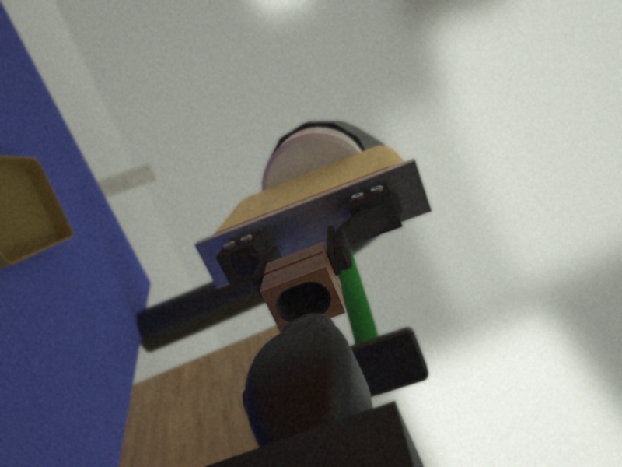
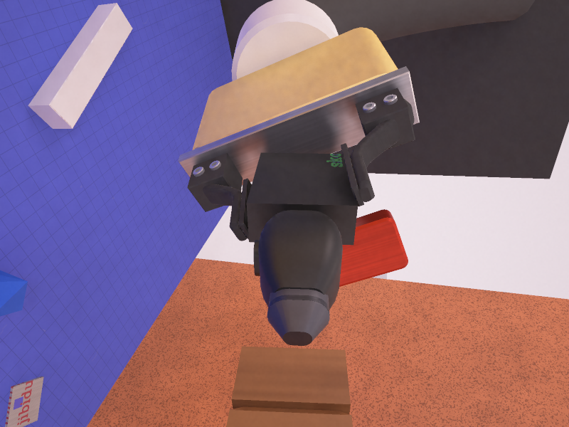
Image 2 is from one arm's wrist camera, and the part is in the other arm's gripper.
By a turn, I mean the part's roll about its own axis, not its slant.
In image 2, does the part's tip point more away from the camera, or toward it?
Toward
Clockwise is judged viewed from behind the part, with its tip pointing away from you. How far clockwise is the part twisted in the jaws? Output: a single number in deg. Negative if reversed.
-22.1
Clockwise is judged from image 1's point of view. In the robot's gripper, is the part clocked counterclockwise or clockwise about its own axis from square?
Counterclockwise
